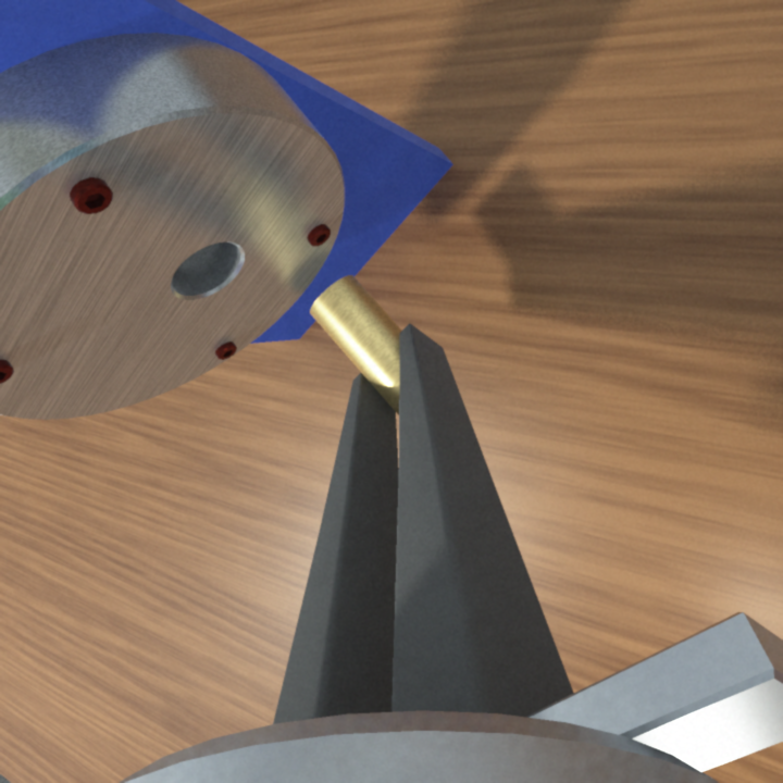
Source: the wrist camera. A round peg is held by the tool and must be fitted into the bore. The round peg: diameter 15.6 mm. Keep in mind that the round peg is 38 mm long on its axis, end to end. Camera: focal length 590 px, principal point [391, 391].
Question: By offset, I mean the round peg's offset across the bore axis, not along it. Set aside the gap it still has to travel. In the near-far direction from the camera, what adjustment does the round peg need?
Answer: Move it nearer the camera.
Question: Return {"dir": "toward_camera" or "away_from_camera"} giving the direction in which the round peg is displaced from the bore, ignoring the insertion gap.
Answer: {"dir": "away_from_camera"}
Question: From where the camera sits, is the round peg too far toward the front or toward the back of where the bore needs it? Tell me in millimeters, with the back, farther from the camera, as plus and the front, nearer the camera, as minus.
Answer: +38.2 mm
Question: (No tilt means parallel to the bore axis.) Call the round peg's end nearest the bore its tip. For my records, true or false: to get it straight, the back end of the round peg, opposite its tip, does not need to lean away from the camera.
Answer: True
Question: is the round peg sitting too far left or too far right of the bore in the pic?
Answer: too far right
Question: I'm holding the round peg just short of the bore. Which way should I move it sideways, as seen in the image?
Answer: Left.
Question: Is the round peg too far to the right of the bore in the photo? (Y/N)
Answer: Y
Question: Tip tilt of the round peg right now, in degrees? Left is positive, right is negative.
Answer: +4°
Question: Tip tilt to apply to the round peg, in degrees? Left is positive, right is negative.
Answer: -4°
